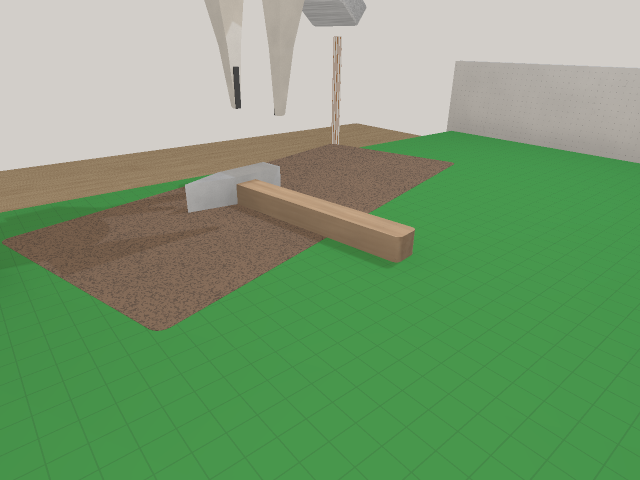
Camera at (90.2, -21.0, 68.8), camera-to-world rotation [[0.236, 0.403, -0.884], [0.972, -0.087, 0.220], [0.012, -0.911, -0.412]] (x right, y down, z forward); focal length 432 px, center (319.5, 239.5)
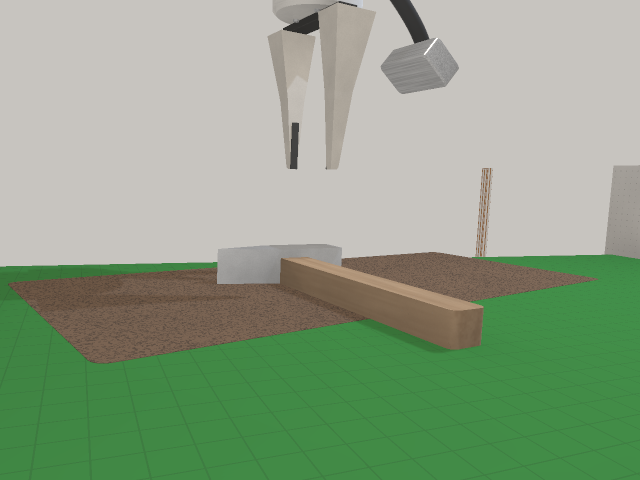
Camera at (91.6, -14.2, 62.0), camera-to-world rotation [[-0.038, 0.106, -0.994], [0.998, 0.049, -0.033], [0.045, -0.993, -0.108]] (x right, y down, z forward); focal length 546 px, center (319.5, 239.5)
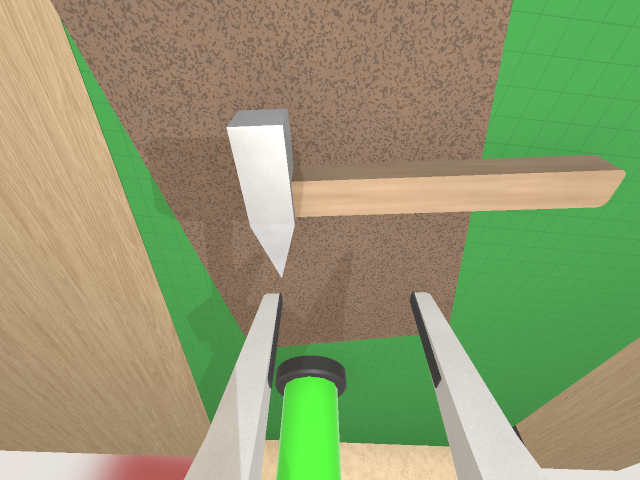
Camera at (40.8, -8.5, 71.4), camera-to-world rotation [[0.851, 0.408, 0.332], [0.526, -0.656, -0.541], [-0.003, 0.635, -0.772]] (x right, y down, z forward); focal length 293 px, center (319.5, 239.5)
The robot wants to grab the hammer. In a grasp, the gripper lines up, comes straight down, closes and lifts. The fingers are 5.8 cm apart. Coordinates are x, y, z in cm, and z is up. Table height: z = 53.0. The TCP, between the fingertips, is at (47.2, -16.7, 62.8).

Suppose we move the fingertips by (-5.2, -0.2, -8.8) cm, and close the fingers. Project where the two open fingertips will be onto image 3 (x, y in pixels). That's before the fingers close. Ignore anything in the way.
(221, 161) and (313, 160)

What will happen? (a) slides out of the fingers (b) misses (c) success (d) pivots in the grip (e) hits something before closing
c

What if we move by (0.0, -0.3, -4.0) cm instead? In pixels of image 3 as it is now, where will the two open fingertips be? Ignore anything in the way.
(287, 244) and (390, 243)

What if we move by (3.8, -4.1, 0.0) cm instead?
(307, 359) and (409, 358)

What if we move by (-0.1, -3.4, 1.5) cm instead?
(244, 361) and (366, 361)

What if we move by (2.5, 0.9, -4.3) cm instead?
(334, 244) and (435, 243)
